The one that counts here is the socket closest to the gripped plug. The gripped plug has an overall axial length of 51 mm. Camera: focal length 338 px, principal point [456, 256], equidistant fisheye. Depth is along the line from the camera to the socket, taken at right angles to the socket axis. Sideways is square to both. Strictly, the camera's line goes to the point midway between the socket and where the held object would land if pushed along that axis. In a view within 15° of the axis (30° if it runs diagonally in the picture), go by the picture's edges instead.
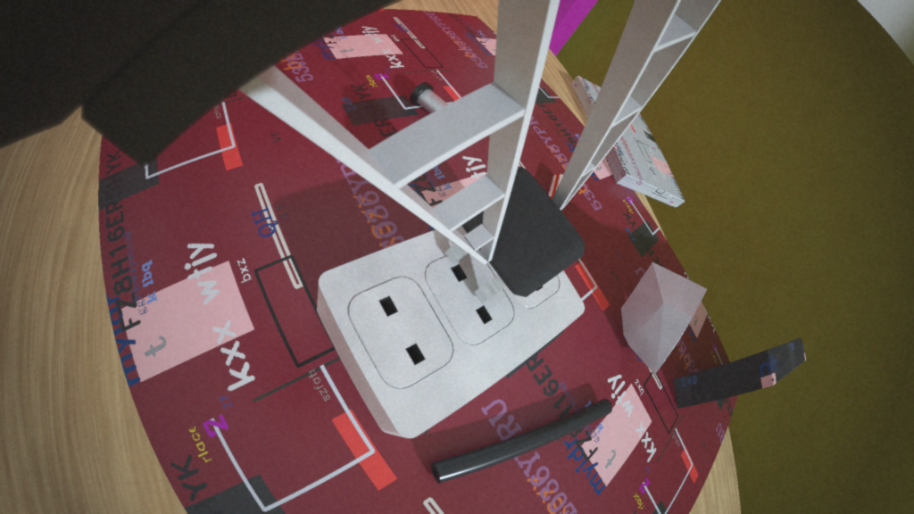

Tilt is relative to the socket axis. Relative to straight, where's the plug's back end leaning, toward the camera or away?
It's leaning away from the camera.
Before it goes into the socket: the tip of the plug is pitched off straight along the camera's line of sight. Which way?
Toward the lens
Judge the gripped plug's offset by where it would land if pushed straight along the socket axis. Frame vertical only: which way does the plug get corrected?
Toward the bottom
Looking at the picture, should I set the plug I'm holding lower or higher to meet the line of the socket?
lower
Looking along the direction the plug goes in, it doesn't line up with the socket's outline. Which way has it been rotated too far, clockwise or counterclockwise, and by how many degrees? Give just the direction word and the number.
counterclockwise 6
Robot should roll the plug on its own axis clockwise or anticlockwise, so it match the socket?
clockwise
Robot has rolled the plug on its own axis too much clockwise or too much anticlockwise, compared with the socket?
anticlockwise
